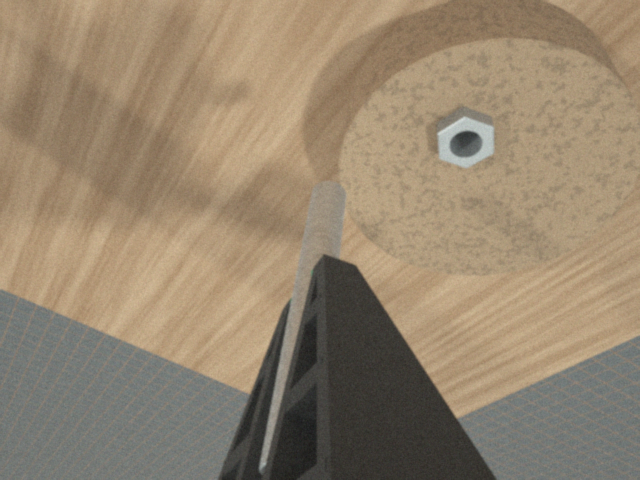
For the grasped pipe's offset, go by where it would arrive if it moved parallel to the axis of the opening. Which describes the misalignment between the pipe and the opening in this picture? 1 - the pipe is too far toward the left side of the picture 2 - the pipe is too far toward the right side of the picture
1
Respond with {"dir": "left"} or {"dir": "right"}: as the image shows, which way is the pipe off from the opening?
{"dir": "left"}
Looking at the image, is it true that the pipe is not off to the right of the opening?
Yes
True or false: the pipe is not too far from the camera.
True
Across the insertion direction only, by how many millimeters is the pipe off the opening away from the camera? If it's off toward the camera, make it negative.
-11.0 mm
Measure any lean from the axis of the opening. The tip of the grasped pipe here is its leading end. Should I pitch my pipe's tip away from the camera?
No.
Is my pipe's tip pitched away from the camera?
Yes.
